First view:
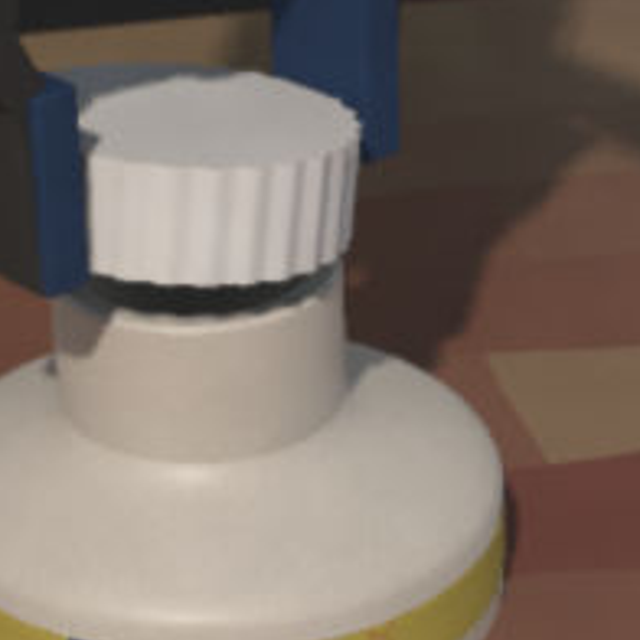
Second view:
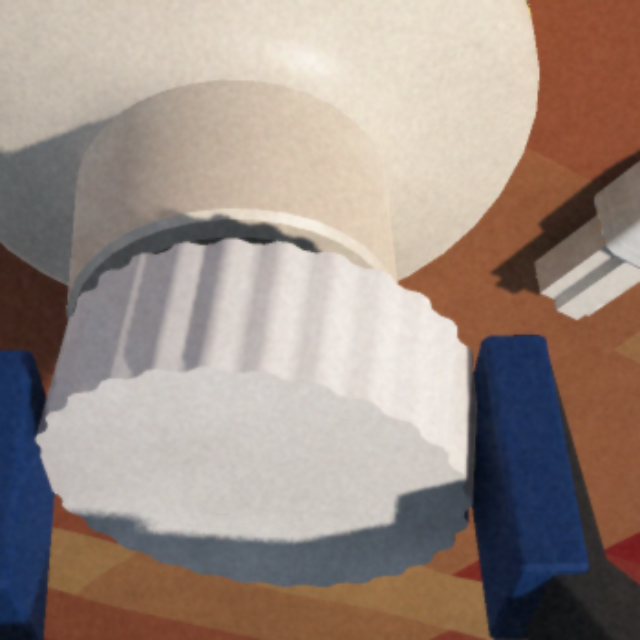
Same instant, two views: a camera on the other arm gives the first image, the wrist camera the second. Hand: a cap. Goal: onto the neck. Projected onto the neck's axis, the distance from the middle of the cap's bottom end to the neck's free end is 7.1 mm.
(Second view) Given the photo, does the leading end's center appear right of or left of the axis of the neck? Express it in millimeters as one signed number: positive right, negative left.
3.9
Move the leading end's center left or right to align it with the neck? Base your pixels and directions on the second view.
Left
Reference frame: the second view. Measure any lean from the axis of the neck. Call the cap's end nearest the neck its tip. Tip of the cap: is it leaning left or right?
Right.
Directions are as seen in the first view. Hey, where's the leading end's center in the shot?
(169, 222)
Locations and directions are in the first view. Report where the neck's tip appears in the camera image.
(193, 260)
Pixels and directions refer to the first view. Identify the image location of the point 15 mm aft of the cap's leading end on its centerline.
(178, 112)
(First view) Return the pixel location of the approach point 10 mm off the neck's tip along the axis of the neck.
(190, 192)
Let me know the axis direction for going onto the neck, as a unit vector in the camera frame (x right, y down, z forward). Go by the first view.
[0.12, 0.91, 0.41]
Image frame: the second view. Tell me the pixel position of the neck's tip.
(234, 328)
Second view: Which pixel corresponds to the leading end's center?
(269, 376)
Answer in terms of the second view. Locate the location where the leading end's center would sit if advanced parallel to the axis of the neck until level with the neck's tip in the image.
(267, 326)
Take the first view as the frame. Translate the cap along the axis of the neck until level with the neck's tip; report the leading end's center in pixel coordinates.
(172, 270)
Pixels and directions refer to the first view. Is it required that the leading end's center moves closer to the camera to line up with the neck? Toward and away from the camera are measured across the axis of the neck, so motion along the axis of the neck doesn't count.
No
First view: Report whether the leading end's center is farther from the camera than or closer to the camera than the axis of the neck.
Closer
